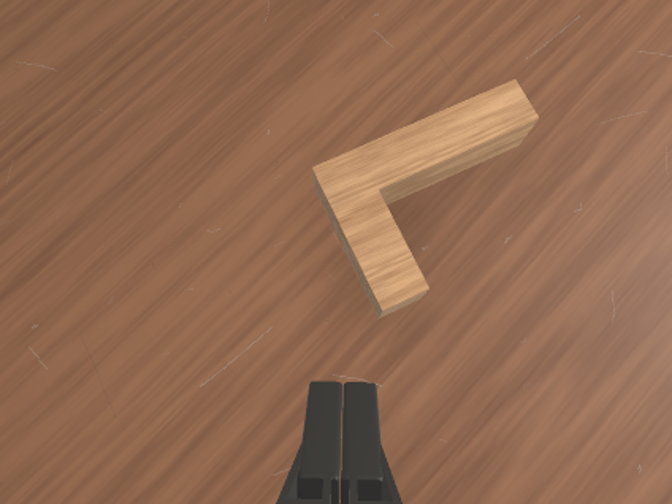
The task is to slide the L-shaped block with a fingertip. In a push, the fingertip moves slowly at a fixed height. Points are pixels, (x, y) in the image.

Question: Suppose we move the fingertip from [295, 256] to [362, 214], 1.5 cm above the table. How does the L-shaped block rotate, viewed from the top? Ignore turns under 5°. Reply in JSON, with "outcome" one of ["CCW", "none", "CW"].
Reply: {"outcome": "none"}

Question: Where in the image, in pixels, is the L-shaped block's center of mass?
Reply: [408, 186]
